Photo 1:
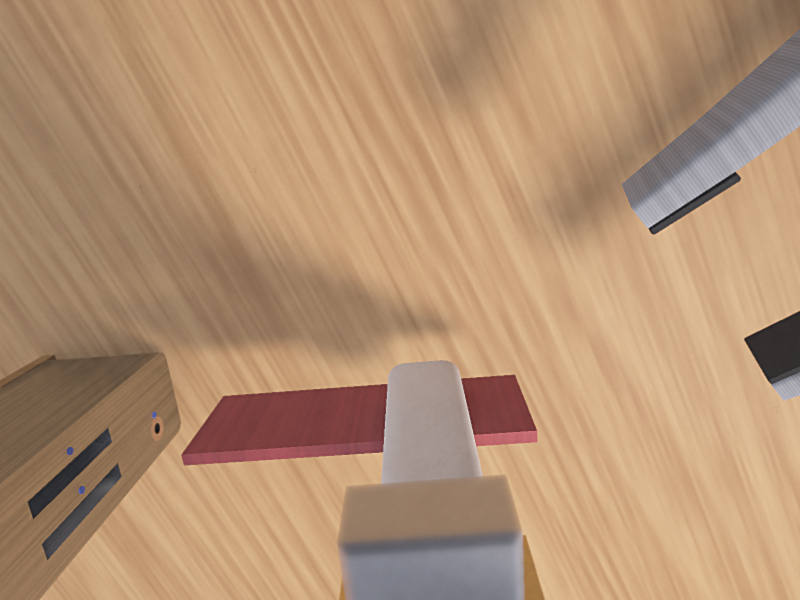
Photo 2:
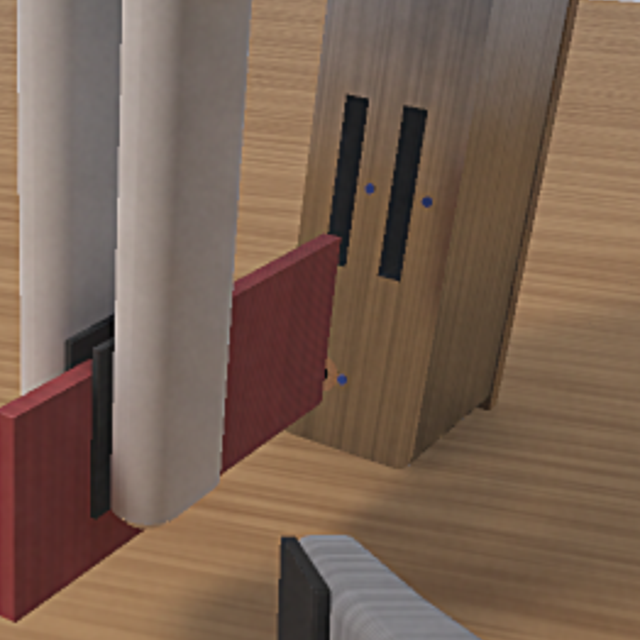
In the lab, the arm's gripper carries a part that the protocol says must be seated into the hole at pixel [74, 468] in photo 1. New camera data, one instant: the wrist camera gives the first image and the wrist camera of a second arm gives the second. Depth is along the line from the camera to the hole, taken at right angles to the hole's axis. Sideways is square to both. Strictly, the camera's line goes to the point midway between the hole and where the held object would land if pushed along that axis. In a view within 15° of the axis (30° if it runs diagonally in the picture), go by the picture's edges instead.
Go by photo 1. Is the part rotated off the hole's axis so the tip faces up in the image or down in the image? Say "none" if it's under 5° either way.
none
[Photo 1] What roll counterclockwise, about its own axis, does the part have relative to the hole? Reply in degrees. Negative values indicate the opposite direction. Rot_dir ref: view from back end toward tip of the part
1
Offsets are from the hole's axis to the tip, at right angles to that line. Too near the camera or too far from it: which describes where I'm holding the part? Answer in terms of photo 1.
Too far from it.
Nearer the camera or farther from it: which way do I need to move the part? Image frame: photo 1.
Nearer the camera.
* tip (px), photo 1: (204, 427)
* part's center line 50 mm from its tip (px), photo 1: (376, 415)
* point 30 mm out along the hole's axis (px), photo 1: (184, 462)
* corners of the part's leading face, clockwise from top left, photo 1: (222, 395), (224, 405), (183, 465), (180, 454)
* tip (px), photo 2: (323, 320)
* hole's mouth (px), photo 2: (402, 195)
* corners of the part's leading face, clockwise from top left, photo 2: (324, 233), (341, 237), (322, 402), (306, 397)
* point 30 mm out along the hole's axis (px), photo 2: (328, 233)
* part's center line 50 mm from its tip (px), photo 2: (173, 414)
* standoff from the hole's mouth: 29.0 mm
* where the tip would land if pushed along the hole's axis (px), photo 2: (392, 278)
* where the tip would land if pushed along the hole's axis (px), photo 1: (108, 433)
